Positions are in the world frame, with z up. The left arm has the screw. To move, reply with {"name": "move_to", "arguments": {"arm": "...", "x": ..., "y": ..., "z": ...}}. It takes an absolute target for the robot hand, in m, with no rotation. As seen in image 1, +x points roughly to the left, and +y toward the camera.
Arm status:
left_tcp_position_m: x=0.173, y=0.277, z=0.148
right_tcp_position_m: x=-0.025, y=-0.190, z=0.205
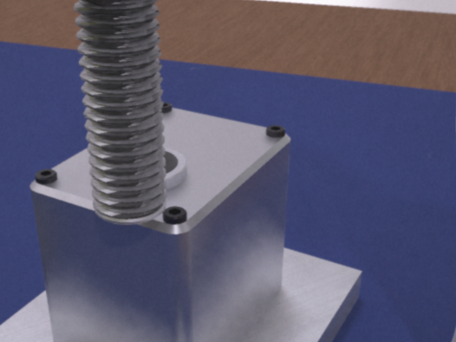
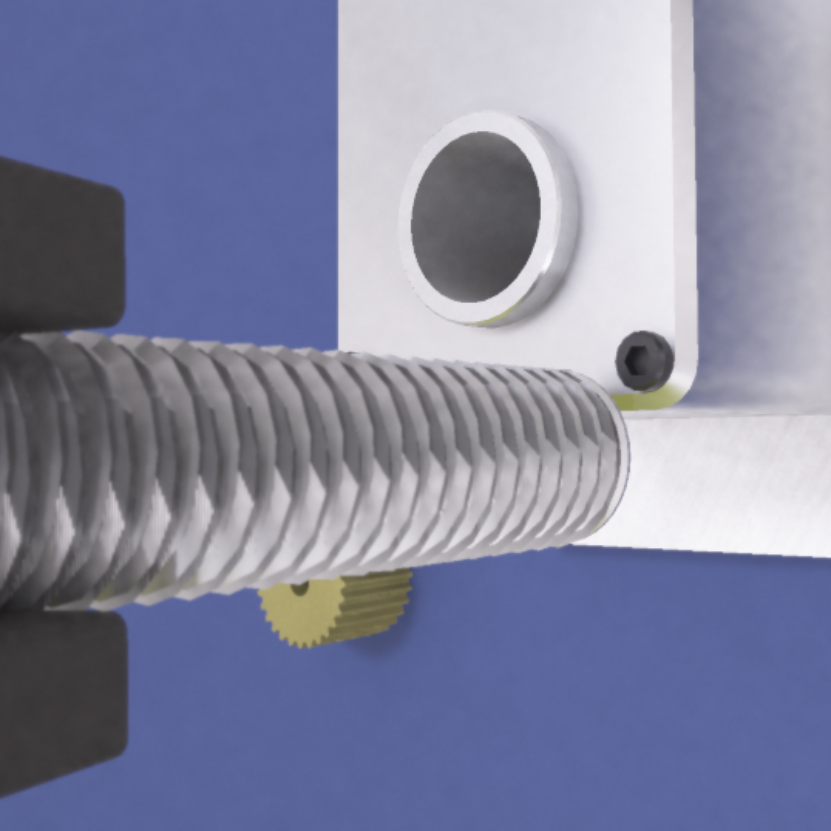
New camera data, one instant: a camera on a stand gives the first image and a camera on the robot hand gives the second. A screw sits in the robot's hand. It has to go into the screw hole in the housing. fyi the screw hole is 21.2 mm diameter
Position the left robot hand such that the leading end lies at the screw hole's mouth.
{"name": "move_to", "arguments": {"arm": "left", "x": 0.172, "y": 0.244, "z": 0.145}}
